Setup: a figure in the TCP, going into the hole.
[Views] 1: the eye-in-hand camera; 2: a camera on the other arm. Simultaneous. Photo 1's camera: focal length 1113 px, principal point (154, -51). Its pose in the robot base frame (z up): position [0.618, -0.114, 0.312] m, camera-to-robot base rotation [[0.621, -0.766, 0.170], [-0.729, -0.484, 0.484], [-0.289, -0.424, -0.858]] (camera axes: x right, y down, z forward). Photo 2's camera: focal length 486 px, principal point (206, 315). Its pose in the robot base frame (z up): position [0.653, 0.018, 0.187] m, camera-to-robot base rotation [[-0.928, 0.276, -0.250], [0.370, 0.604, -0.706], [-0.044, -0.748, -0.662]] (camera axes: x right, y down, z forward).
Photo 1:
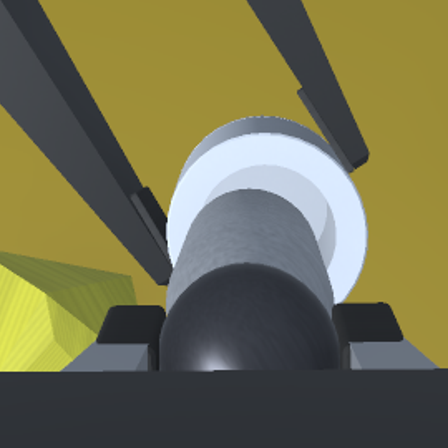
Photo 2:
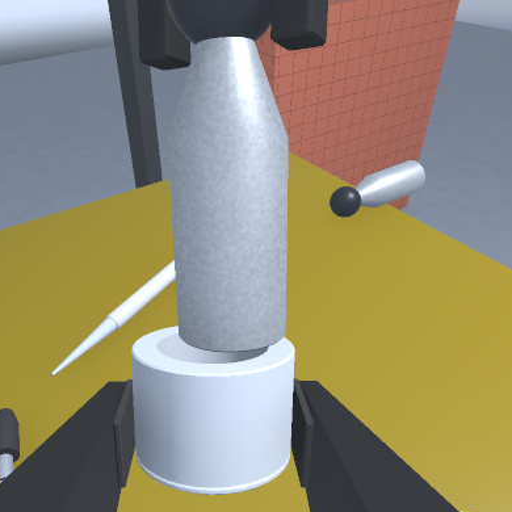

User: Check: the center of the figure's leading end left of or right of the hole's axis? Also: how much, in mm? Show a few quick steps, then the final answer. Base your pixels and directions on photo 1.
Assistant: Leading end at (250, 256), hole at (266, 233)
Gap along the axis ≈ 2.4 mm
Pushed straight in, it lands at (250, 253)
Its miss has a component of 15.9 px left
Scale that way ≈ 5.47 px/mm
Offset = 15.9 / 5.47 = 2.9 mm
Final answer: 2.9 mm left
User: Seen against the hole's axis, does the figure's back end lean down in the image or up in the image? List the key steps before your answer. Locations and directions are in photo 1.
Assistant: Leading end at (250, 256)
50 mm back along its center line: (249, 320)
If it were straight, that would be at (252, 347)
The difference has a component of 26.0 px up in the image
At about 7.36 px/mm, that's 26.0 / 7.36 = 3.5 mm
Its back end leans asin(3.5 / 50) = 4° that way, so its leading end points down in the image
Final answer: Up
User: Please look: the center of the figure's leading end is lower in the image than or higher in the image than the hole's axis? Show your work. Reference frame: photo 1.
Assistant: Leading end at (250, 256), hole at (266, 233)
Gap along the axis ≈ 2.4 mm
Pushed straight in, it lands at (250, 253)
Its miss has a component of 19.8 px down in the image
Scale that way ≈ 5.48 px/mm
Offset = 19.8 / 5.48 = 3.6 mm
Final answer: Lower
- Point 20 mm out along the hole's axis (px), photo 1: (268, 261)
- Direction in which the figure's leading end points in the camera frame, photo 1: [0.09, 0.10, 0.99]
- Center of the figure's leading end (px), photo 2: (231, 332)
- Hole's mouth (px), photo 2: (212, 344)
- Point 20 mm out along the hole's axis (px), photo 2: (212, 257)
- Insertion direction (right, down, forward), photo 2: [0.00, 0.97, 0.25]
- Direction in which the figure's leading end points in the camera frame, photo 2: [0.04, 0.95, 0.31]
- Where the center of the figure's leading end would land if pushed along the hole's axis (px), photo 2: (231, 342)
